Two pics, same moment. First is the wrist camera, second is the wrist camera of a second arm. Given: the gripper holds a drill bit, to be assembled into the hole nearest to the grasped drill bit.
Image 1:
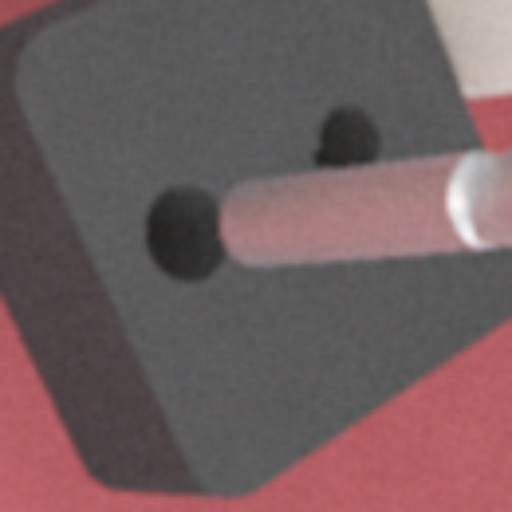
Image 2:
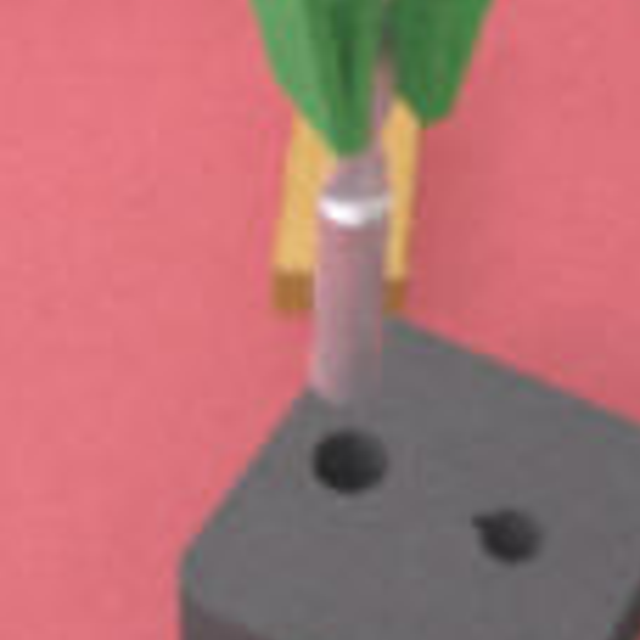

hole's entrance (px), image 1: (187, 233)
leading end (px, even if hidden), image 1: (250, 224)
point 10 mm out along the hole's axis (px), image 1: (254, 227)
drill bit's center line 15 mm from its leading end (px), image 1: (366, 212)
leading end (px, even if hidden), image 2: (345, 382)
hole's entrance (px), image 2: (350, 461)
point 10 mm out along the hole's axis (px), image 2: (352, 404)
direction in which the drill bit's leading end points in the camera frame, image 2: [-0.13, 0.69, 0.71]
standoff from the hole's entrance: 11.9 mm
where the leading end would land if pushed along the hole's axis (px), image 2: (342, 450)
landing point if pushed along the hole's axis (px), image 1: (170, 231)

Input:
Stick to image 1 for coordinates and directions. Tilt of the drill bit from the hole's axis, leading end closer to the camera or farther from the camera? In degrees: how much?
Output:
1° closer

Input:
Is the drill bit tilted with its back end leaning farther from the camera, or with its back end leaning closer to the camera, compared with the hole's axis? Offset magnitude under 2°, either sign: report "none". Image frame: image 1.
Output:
none

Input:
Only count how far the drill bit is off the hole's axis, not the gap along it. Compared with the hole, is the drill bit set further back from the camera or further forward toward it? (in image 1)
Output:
Further forward

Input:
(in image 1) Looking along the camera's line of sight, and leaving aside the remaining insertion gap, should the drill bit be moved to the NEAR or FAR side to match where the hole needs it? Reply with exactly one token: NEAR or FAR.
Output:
FAR

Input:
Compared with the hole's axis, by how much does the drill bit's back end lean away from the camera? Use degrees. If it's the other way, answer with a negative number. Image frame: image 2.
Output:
0
